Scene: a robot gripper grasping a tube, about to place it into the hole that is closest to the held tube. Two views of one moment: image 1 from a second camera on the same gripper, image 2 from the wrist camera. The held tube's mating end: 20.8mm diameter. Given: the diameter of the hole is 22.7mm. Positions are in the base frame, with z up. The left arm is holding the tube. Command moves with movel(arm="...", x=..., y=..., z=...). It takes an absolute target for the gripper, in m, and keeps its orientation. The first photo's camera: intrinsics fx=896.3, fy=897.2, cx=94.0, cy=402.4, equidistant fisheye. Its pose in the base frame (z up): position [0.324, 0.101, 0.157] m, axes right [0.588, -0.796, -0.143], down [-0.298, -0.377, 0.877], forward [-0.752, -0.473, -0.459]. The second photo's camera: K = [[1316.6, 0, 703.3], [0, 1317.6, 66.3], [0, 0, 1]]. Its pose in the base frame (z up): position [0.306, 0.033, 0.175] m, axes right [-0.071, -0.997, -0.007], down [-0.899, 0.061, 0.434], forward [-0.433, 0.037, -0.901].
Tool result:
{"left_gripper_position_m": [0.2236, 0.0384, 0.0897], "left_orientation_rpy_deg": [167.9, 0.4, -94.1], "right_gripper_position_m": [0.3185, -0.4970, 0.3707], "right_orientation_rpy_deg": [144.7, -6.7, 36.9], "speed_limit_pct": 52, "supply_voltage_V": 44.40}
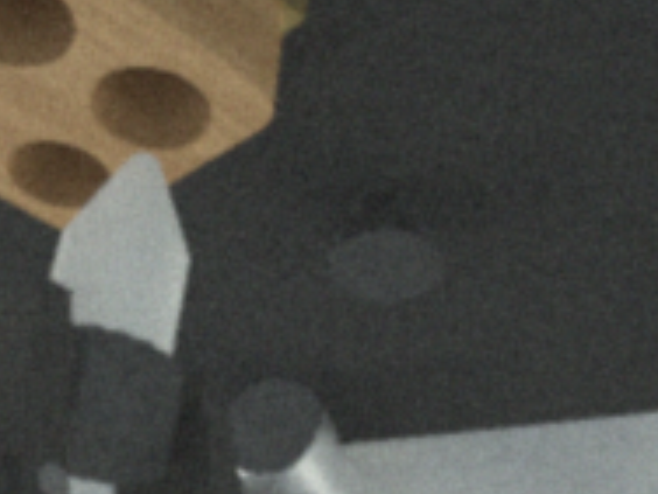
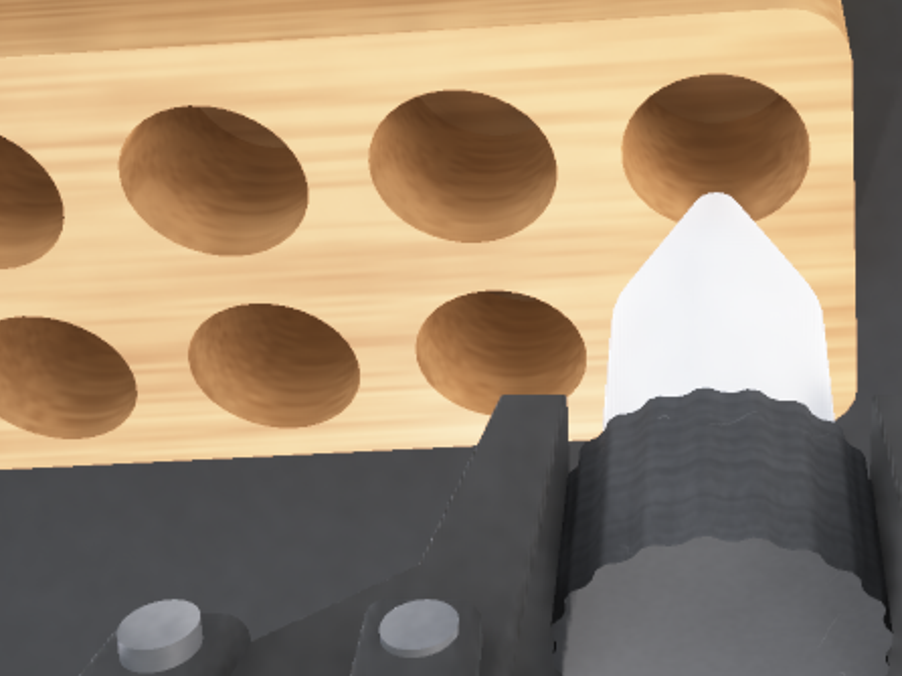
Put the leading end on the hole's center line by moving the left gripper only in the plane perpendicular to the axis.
movel(arm="left", x=0.2216, y=0.0385, z=0.0895)

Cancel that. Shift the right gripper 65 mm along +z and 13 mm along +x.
movel(arm="right", x=0.3315, y=-0.4970, z=0.4357)
